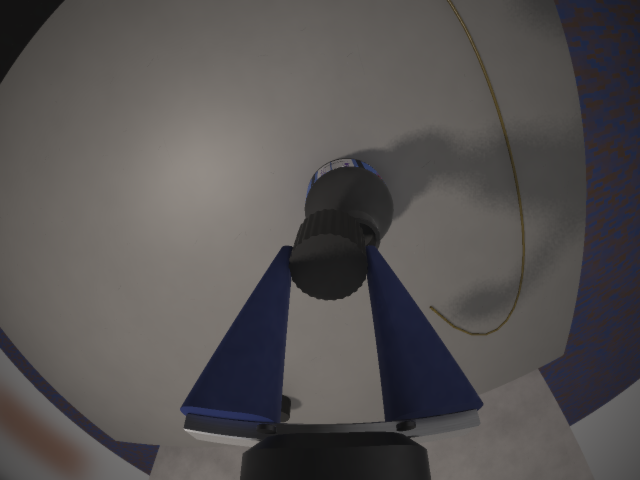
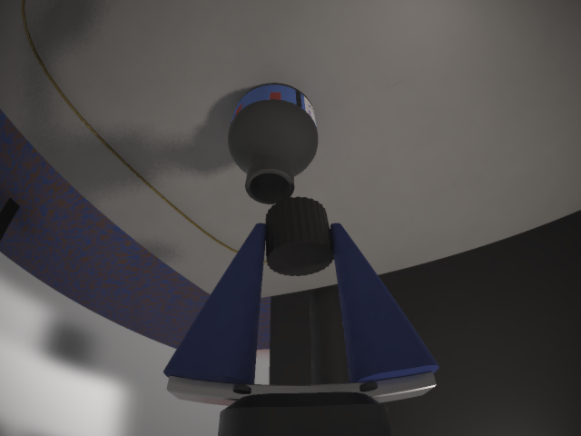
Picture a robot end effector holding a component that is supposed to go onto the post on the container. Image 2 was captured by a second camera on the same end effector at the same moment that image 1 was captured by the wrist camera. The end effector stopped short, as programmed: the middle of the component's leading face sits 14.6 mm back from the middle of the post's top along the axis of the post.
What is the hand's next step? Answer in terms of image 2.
Tilt the component's rear end 3° left, pivoting on its leading end. Shift the component 14.6 mm left and 7.8 mm closer to the camera. Then push it straight on.
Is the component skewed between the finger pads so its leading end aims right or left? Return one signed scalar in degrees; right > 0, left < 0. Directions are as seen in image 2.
-4
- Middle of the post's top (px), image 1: [356, 241]
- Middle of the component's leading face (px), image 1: [330, 240]
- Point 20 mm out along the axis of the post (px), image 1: [360, 260]
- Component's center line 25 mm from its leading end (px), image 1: [328, 267]
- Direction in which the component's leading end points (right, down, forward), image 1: [0.07, -0.46, 0.89]
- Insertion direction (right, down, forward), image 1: [0.01, -0.45, 0.89]
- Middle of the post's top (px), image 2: [269, 188]
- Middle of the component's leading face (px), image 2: [296, 218]
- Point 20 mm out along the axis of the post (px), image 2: [268, 216]
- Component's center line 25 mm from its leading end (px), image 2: [300, 257]
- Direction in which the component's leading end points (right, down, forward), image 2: [-0.07, -0.76, 0.64]
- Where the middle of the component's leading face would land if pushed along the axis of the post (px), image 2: [295, 198]
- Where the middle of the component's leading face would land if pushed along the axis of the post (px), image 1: [329, 227]
